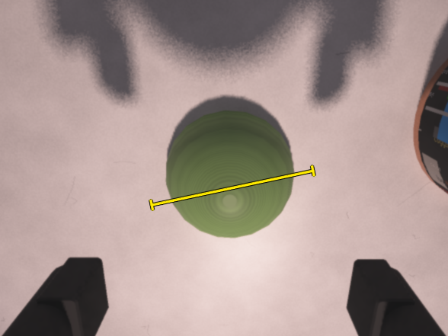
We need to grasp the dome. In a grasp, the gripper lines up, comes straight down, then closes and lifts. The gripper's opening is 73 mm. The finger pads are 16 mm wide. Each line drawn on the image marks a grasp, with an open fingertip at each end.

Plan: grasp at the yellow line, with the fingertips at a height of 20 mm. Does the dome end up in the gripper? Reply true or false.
false
